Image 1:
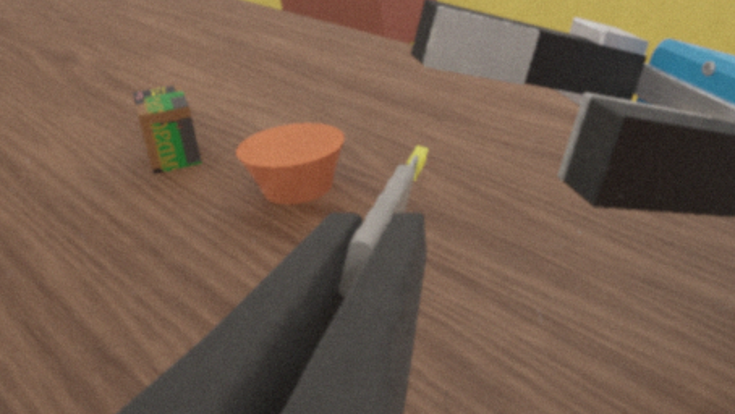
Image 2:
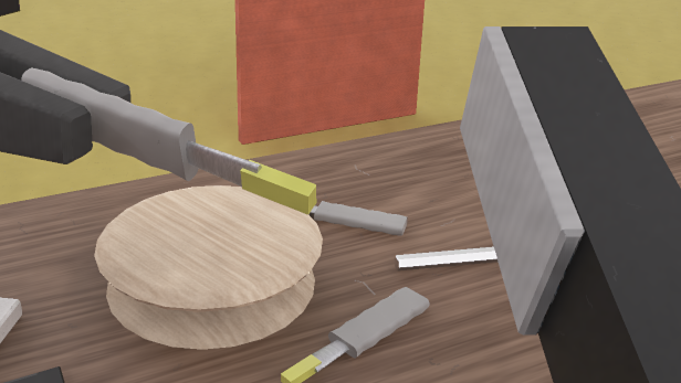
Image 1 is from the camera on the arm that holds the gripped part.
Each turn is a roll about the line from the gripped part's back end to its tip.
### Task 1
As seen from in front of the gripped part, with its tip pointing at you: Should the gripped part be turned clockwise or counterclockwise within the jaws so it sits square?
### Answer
clockwise
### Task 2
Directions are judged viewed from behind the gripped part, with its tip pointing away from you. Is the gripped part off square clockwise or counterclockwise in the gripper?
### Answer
clockwise
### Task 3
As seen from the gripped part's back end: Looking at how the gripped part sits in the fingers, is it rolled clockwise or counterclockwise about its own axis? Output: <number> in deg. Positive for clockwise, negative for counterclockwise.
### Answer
17.2
